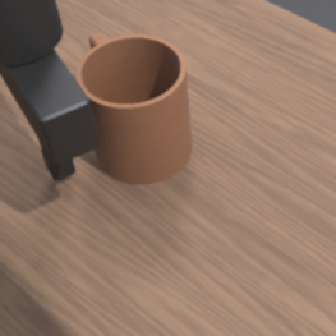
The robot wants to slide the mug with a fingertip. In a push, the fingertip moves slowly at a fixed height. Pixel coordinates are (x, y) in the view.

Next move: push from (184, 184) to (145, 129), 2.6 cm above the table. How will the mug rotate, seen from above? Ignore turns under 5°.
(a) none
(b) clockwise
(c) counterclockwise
a
